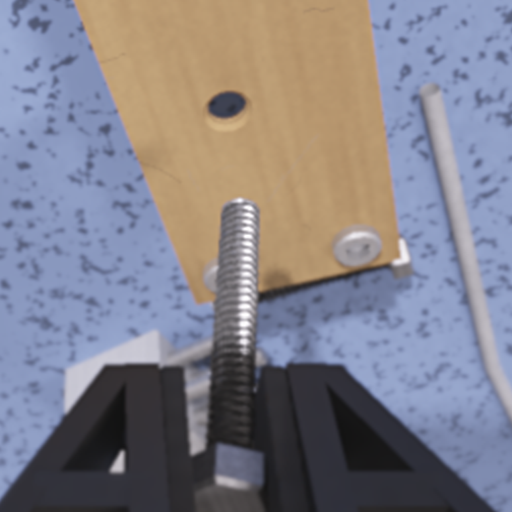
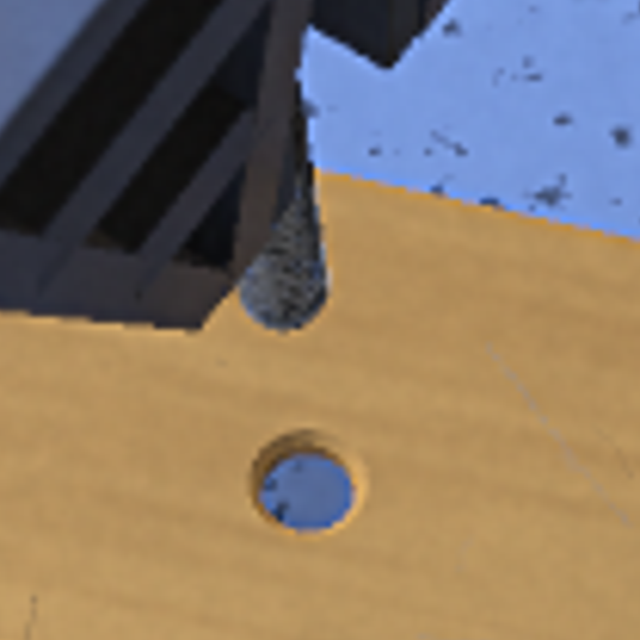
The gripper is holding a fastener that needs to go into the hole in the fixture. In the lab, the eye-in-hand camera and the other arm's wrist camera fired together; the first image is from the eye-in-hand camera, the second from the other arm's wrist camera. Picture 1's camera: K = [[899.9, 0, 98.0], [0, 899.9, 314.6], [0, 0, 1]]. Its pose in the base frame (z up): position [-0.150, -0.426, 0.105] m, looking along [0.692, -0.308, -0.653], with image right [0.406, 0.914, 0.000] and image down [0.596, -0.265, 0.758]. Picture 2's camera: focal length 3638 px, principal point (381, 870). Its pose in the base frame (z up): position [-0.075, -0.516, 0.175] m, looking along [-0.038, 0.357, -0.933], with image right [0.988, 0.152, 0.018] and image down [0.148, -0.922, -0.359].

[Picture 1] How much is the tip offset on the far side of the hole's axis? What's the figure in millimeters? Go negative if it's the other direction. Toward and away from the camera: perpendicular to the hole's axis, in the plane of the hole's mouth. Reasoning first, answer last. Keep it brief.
Picture 1: tip at (240, 211), hole at (227, 111)
Picture 2: tip at (284, 290), hole at (308, 483)
Let g be the gap along the axis, d the offset away from picture 1's camera, and s the offset to the right in picture 1
s ≈ -0.2 mm
In picture 1 it looks 9.8 mm out along the axis: 0.61 g + 0.8 d = 9.8
In picture 2 it looks -1.0 mm across the axis (right is positive): 0.94 d + 0.34 s = -1.0
Solving: g = 17.4 mm, d = -1.0 mm
So: -1.0
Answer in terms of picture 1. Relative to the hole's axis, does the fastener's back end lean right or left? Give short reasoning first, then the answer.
Tip at (240, 211)
30 mm back along its center line: (227, 473)
If it were straight, that would be at (280, 474)
The difference has a component of 51.7 px left
At about 12.92 px/mm, that's 51.7 / 12.92 = 4.0 mm
Its back end leans asin(4.0 / 30) = 8° that way, so its tip points right
So: left
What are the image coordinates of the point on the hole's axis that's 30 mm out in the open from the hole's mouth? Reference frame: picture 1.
(258, 311)
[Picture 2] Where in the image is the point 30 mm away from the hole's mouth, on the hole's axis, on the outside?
(307, 132)
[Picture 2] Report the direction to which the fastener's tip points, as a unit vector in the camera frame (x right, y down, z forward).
[0.04, 0.24, 0.97]
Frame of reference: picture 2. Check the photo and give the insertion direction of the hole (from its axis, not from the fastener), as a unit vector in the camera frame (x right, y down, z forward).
[-0.02, 0.36, 0.93]
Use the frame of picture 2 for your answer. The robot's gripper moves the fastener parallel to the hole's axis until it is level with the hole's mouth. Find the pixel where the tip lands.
(286, 480)
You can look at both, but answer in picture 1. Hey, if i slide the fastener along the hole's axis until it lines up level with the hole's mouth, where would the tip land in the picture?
(224, 104)
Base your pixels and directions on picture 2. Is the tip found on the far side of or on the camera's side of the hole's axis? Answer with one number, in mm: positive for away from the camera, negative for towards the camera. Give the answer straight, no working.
+0.1
